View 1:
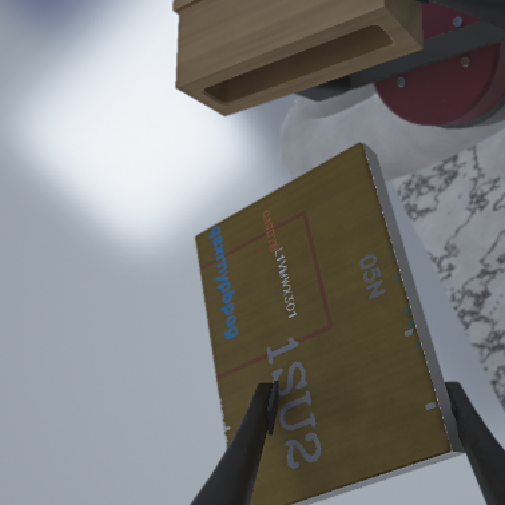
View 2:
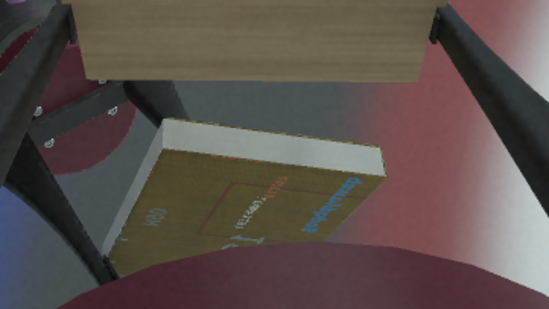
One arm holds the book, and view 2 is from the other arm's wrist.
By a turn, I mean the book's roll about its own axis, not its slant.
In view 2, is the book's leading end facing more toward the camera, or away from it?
toward
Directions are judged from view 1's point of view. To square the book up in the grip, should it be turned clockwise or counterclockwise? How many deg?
clockwise, 32 degrees
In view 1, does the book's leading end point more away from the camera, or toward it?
away
